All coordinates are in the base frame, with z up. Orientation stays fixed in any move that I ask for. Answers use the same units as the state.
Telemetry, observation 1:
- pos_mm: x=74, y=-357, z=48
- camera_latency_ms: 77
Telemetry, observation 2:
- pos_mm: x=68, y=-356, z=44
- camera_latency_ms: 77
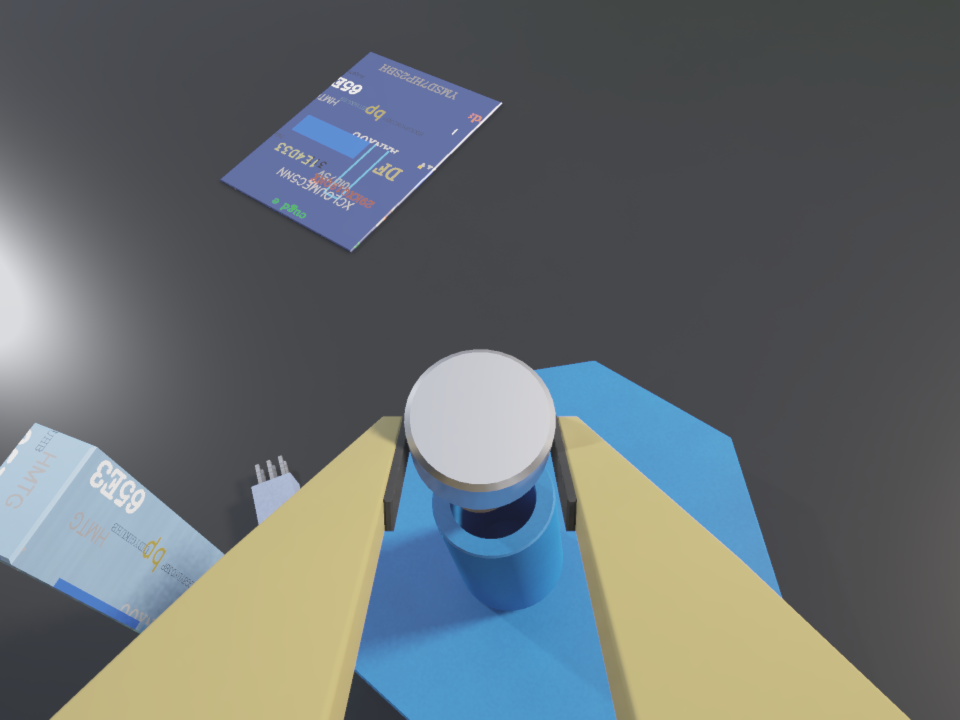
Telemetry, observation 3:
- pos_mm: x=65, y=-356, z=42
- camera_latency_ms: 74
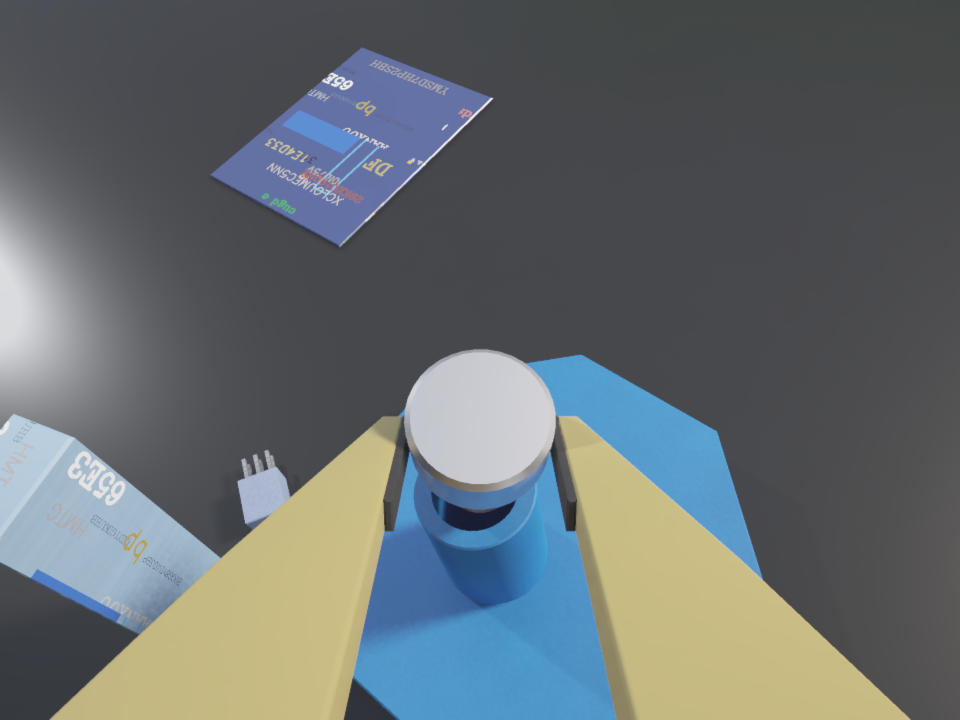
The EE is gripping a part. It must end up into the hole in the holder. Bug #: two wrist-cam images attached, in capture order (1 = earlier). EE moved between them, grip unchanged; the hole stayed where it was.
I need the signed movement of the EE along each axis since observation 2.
x=-3, y=0, z=-2
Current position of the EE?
x=65, y=-356, z=42
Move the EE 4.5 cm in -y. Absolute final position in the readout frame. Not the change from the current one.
x=65, y=-401, z=42
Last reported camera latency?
74 ms
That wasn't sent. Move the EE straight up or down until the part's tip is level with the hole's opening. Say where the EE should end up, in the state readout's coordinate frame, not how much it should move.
x=65, y=-356, z=39
